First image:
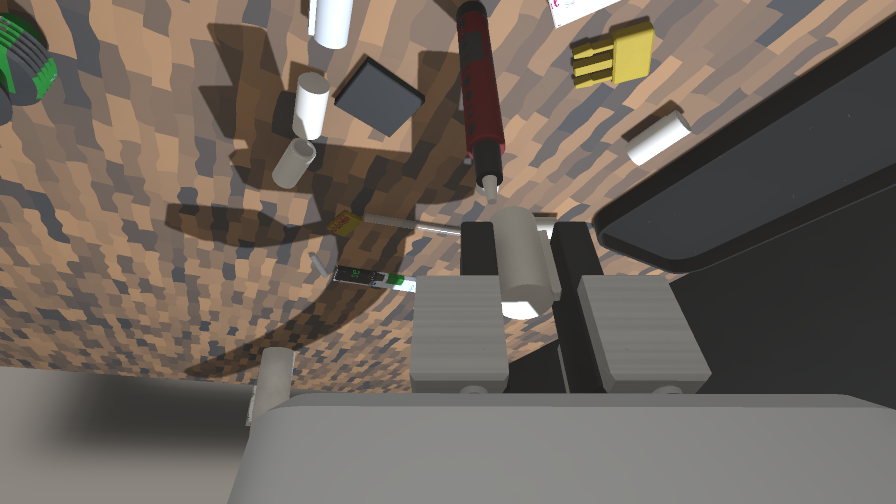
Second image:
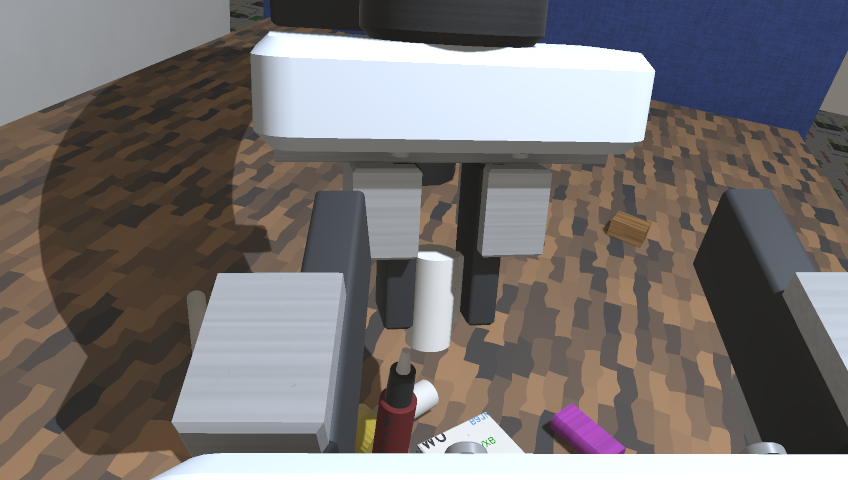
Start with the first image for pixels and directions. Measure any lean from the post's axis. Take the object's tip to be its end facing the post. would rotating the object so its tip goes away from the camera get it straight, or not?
no
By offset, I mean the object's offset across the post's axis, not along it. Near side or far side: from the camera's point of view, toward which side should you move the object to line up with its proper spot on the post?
Near side
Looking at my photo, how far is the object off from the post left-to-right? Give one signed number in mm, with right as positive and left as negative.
+5.3 mm
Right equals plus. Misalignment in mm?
5.3 mm
